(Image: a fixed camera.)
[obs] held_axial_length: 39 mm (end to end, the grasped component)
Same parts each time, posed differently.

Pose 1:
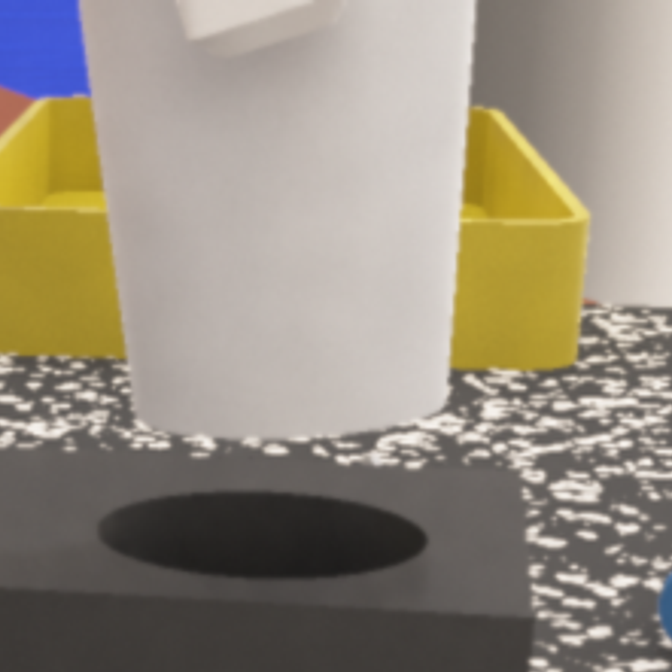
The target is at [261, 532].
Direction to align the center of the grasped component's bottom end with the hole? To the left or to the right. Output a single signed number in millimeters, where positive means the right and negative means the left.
-2.0

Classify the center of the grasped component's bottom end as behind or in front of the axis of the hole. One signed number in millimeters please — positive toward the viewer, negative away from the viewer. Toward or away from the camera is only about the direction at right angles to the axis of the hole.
+0.1

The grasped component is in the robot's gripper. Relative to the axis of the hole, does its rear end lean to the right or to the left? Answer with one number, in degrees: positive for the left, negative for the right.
+4

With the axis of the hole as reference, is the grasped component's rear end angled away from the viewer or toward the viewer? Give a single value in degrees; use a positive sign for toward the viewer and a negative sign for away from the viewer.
-1

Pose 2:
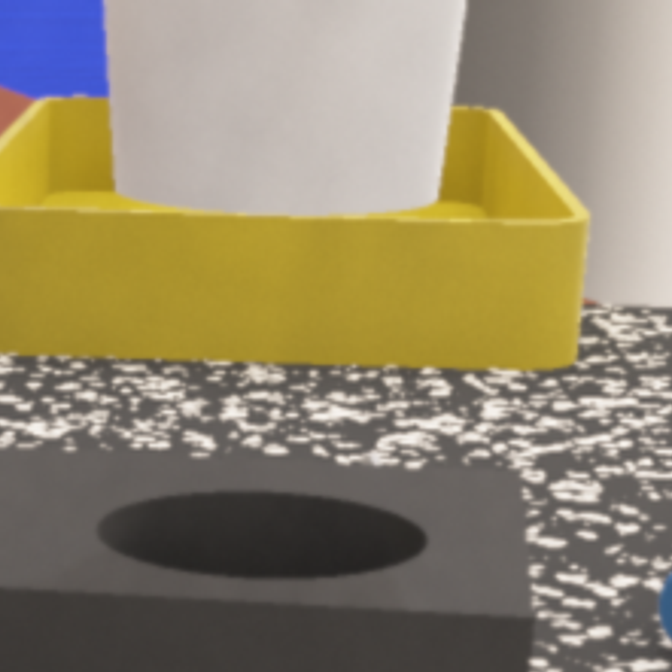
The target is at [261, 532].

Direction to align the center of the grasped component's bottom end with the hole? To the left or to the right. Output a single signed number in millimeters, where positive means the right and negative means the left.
0.0

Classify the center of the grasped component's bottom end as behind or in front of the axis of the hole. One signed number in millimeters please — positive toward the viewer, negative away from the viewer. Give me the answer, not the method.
0.0

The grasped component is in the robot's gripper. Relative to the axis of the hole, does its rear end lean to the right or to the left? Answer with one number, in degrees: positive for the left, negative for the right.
0

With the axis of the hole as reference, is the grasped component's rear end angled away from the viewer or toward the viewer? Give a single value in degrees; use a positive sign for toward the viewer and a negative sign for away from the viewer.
0

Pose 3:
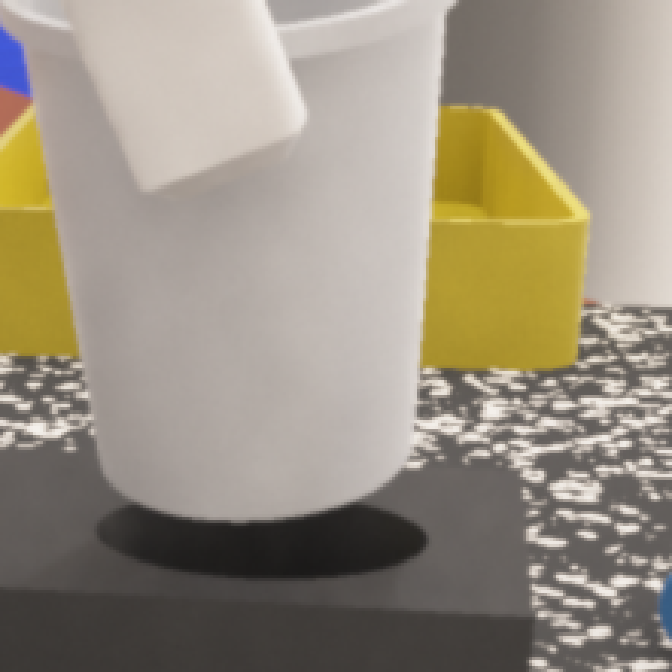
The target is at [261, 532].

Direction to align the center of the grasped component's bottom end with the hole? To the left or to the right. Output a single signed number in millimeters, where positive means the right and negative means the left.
+0.8

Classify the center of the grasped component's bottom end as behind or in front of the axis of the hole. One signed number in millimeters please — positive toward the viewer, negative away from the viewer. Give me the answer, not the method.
+2.9

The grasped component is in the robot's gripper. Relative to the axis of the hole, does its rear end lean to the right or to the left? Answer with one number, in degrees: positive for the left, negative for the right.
+5

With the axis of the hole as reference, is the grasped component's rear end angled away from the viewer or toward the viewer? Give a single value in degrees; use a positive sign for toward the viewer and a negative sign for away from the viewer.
+13

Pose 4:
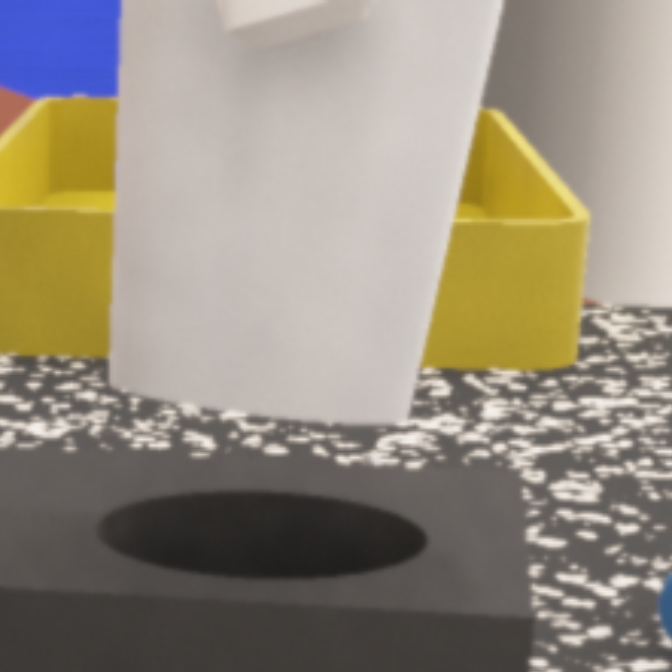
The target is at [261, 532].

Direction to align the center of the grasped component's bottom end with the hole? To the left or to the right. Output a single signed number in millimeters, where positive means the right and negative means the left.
+0.8

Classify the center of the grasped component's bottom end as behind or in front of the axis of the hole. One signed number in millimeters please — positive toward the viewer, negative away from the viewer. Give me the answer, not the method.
-6.6

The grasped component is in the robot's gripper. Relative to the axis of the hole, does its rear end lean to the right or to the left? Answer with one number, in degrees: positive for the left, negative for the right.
-5

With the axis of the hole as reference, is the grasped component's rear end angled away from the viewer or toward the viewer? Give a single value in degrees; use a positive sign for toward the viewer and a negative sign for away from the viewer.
-7

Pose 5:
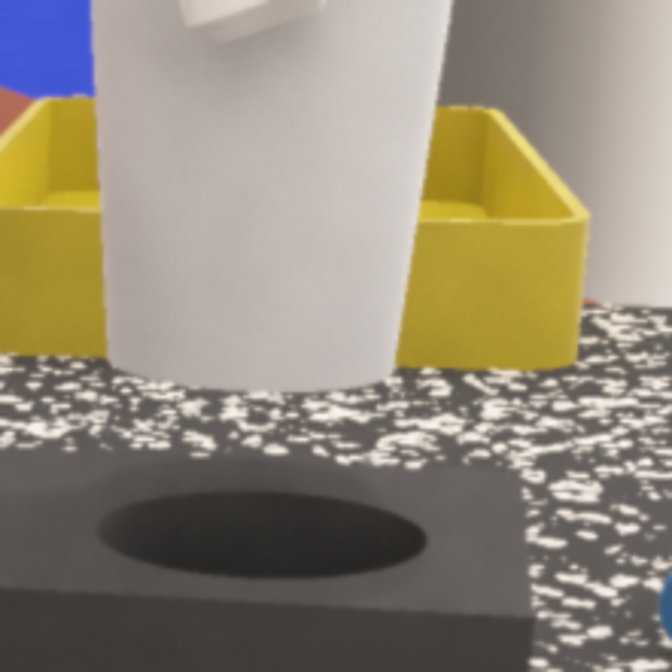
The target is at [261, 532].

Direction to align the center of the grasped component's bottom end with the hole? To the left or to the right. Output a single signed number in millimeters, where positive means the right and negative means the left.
+1.6

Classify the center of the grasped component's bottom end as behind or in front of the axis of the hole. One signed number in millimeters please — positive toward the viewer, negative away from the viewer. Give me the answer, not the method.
-19.2

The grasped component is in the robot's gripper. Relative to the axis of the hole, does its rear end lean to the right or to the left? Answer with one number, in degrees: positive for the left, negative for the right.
-1

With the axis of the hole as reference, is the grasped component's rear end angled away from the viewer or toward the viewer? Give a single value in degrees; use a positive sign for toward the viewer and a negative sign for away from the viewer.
0

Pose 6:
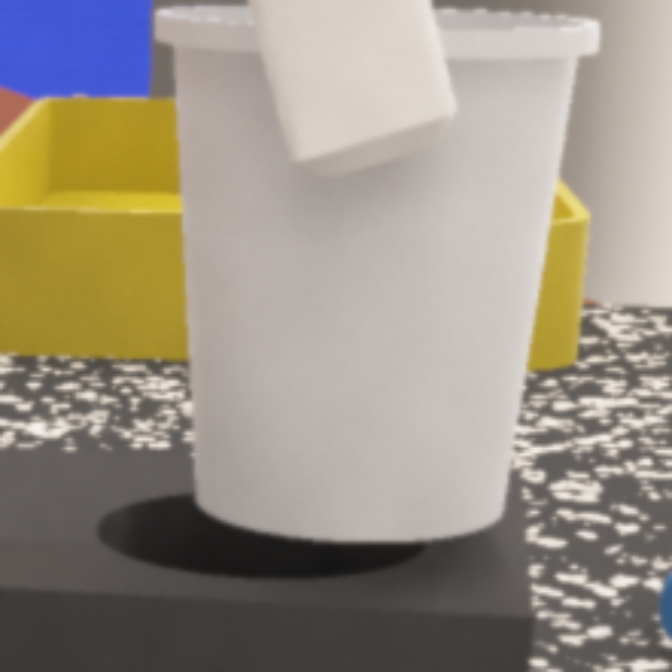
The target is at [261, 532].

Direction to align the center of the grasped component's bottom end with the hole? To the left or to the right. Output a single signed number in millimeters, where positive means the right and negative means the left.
-7.4

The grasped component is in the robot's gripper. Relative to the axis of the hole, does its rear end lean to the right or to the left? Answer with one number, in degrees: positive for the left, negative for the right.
0

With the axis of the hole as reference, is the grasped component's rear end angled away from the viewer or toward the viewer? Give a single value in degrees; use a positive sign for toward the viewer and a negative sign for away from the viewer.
-1

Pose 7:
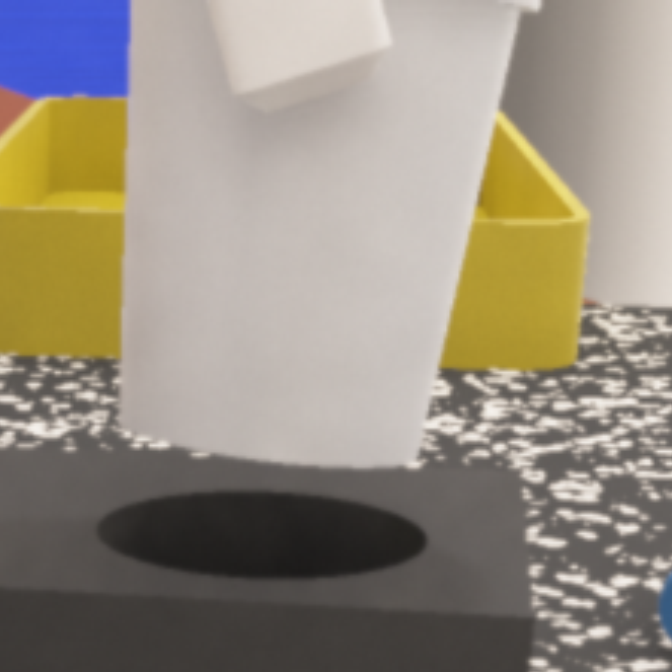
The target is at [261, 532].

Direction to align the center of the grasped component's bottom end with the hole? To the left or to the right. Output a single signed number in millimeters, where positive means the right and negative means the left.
-0.2

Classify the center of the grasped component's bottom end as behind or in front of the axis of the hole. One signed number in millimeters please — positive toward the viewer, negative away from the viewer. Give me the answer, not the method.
-5.5

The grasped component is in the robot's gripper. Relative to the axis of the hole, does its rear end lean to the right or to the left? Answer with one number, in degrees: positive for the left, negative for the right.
-5

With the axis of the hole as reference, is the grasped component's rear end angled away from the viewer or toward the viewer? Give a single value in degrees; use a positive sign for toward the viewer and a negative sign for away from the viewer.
-5

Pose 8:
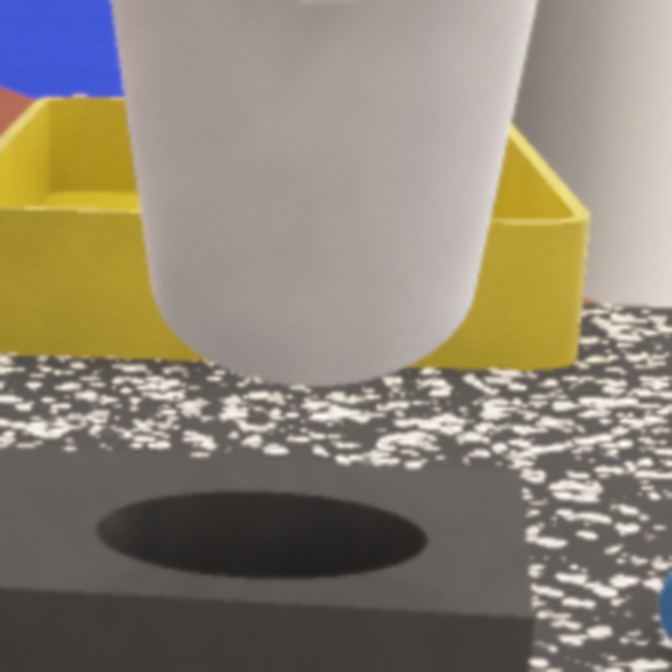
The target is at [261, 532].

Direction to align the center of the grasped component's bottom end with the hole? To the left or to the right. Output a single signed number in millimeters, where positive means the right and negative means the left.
-3.3

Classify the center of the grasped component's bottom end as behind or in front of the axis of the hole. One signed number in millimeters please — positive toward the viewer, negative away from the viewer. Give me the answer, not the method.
+4.8

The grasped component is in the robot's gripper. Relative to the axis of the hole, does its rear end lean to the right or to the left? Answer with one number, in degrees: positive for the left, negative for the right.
+1

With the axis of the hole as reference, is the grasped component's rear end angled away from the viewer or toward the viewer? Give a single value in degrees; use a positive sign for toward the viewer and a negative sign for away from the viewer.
+32
